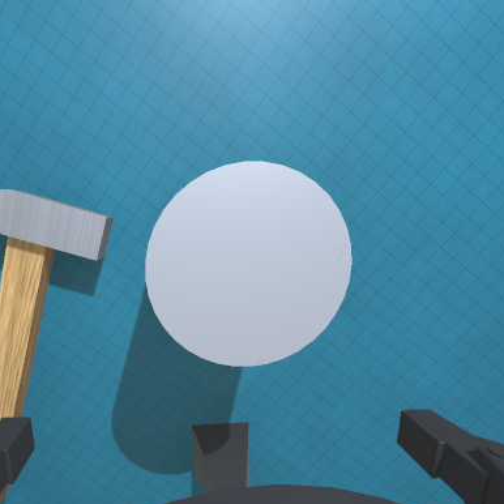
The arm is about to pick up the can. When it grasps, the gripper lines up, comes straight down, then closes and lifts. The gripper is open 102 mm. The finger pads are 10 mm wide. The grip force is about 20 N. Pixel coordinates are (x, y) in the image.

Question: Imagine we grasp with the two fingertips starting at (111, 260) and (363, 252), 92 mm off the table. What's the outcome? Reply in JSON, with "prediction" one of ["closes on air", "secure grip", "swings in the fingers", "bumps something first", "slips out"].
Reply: {"prediction": "secure grip"}
